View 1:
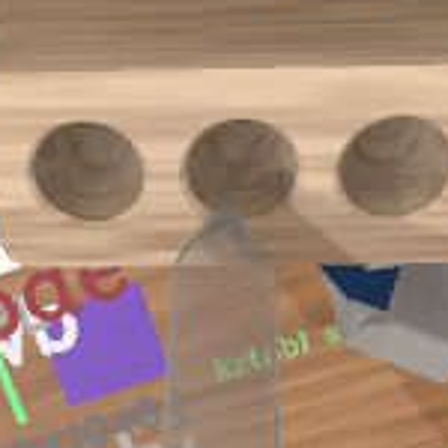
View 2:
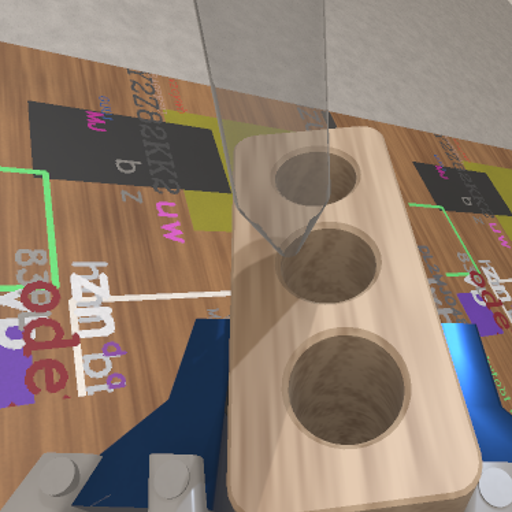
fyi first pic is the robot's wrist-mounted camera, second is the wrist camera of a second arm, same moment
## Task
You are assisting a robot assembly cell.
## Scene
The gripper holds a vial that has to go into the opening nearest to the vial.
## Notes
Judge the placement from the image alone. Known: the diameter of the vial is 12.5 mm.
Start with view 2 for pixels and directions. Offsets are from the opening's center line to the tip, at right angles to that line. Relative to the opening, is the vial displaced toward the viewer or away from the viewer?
Away from the viewer

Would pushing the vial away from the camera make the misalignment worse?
Yes

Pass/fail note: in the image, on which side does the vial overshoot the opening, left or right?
Left
